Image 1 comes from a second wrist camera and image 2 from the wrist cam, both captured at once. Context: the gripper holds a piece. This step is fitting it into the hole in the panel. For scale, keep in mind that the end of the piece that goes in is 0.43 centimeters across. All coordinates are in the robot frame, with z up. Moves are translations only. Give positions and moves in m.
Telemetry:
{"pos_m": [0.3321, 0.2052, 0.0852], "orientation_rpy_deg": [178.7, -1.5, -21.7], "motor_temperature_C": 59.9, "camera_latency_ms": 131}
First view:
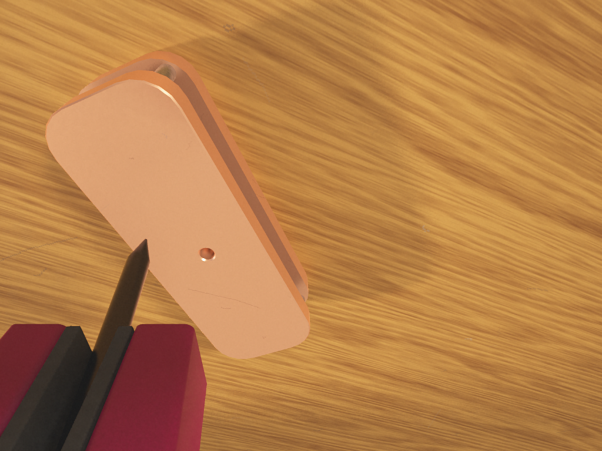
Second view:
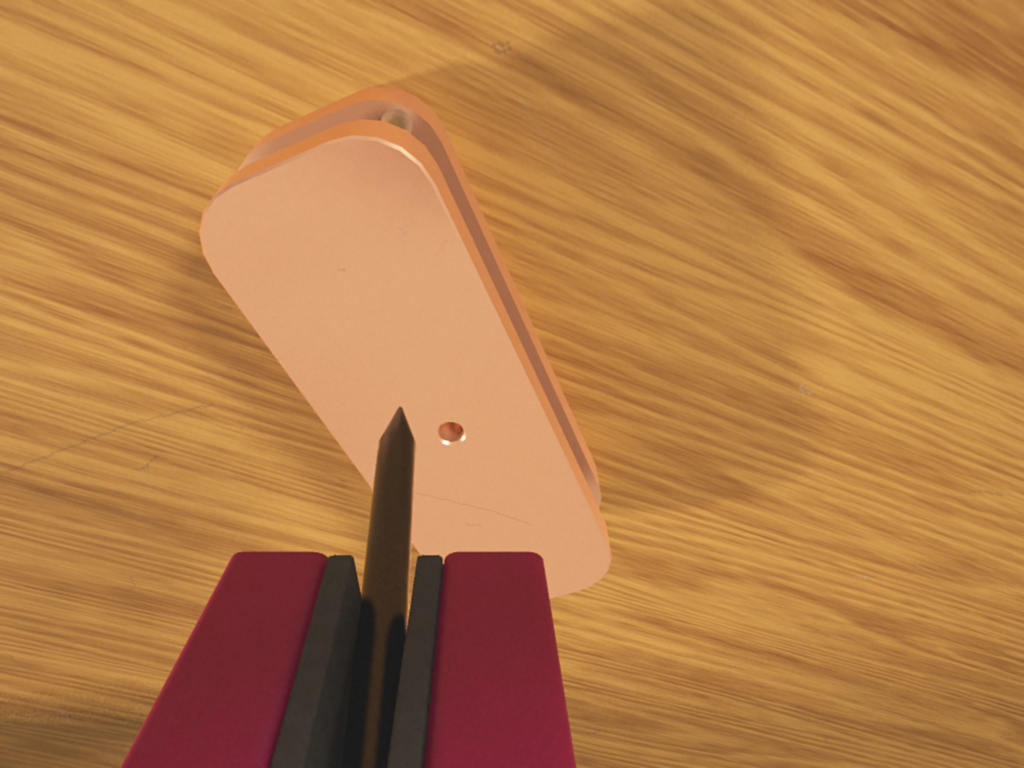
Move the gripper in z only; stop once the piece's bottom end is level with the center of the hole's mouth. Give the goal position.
[0.3321, 0.2052, 0.0530]

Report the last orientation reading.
[178.7, -1.5, -21.7]
